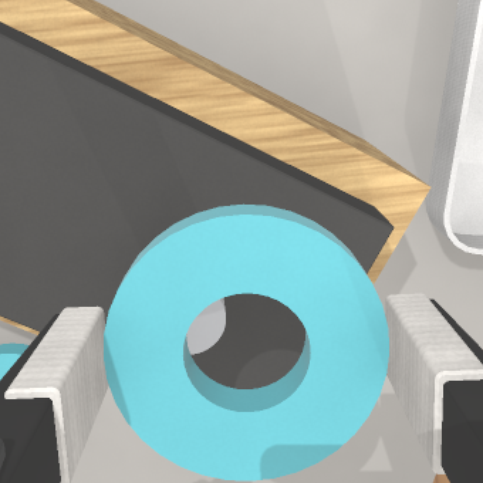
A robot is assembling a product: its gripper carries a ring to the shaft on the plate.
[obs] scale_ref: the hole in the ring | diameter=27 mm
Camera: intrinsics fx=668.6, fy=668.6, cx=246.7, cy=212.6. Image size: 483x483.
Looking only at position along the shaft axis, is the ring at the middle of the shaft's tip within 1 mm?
No
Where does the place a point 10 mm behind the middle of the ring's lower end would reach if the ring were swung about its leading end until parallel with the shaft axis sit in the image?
[250, 356]
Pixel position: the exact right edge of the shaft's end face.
[225, 316]
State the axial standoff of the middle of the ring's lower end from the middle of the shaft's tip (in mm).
12 mm
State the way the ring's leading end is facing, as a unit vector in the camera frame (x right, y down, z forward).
[-0.02, -0.22, 0.98]
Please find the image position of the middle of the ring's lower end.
[246, 334]
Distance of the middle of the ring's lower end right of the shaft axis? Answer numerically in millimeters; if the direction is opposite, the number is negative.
+13
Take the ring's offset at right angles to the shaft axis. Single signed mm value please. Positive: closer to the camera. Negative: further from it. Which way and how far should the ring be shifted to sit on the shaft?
-1
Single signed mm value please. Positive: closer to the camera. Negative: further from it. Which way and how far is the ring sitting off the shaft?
1
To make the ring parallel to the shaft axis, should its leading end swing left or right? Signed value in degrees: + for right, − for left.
-3.5
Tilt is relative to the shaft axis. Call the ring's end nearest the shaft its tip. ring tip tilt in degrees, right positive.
3.5
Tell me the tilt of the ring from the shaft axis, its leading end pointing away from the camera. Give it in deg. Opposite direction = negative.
+4.2
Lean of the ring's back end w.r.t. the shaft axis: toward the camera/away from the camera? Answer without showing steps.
Toward
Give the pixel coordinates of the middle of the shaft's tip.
[186, 319]
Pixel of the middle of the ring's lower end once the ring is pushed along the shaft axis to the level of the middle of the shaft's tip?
[242, 311]
